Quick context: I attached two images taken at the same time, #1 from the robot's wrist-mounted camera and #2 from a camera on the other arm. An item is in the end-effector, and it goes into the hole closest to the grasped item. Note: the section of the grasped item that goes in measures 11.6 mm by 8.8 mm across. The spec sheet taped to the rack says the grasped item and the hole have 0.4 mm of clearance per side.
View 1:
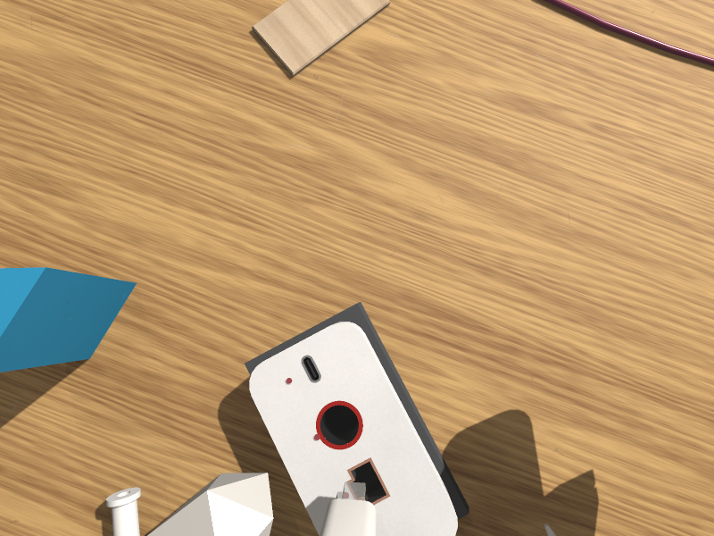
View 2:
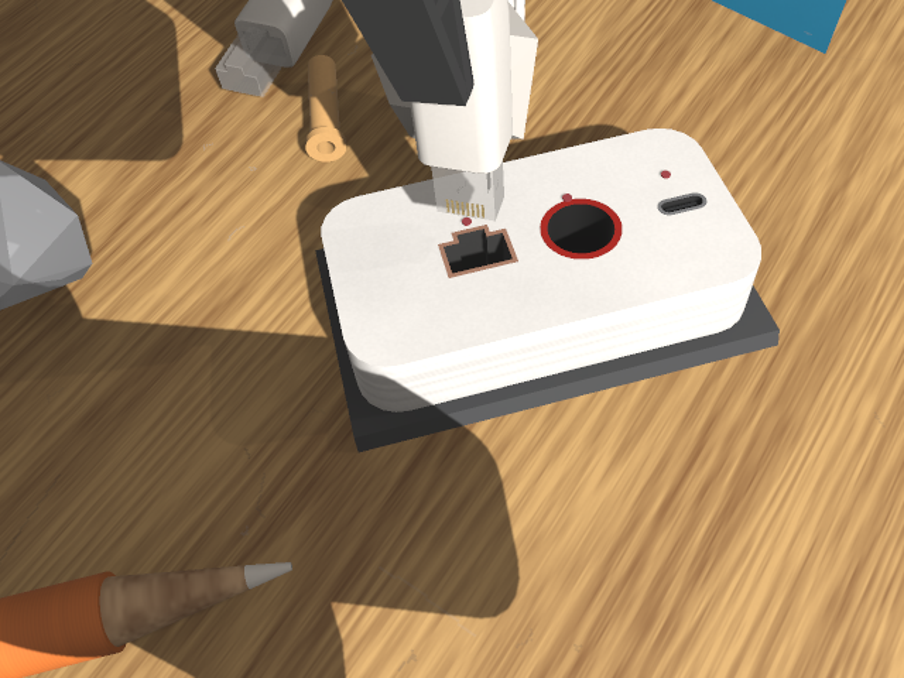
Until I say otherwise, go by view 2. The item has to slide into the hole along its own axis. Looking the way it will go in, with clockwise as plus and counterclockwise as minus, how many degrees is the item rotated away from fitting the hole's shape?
+30.9°
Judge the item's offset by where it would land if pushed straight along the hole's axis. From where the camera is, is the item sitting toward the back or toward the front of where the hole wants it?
back
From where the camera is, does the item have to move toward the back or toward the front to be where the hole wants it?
front
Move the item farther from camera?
No
